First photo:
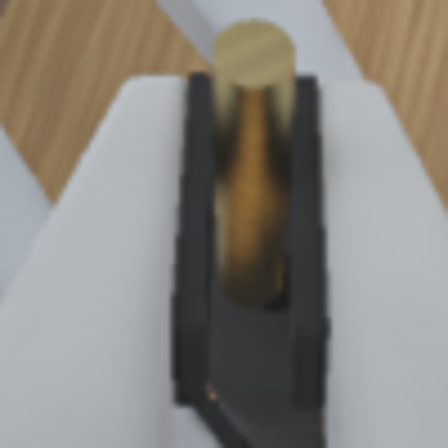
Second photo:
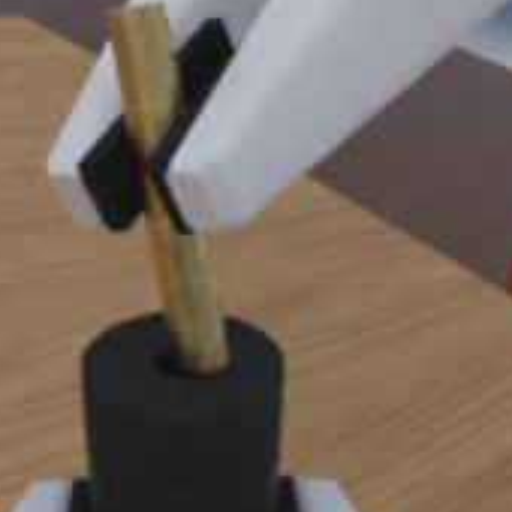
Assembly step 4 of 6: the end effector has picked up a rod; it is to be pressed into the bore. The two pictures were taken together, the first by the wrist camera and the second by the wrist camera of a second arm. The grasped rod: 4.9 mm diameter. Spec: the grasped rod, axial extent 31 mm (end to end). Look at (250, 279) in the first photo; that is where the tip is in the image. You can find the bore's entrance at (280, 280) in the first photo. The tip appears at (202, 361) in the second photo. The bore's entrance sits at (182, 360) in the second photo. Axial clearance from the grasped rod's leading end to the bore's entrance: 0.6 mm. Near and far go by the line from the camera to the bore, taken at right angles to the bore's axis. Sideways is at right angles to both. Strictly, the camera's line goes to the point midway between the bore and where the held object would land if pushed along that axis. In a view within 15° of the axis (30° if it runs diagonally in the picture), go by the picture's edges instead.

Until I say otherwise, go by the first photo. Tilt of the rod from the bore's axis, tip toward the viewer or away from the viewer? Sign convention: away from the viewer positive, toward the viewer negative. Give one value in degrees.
6
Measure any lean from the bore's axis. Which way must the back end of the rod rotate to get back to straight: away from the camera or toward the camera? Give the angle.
Away from the camera, 6°
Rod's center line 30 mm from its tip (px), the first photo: (253, 63)
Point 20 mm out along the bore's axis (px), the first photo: (219, 149)
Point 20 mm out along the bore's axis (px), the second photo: (181, 148)
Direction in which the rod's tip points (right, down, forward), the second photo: [0.18, 0.95, 0.27]
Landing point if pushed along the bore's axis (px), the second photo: (202, 367)
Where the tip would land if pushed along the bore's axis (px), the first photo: (252, 283)
